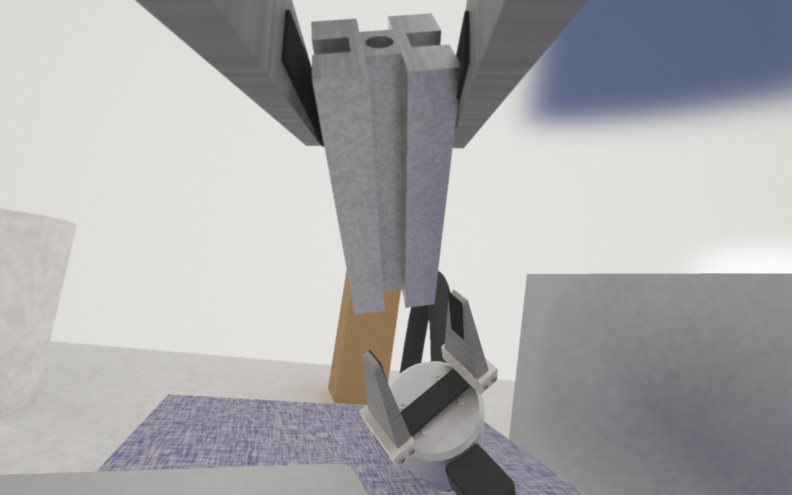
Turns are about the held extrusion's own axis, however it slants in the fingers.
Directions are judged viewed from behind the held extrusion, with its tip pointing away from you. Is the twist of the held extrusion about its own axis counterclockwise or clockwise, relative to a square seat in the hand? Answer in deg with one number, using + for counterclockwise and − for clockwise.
10
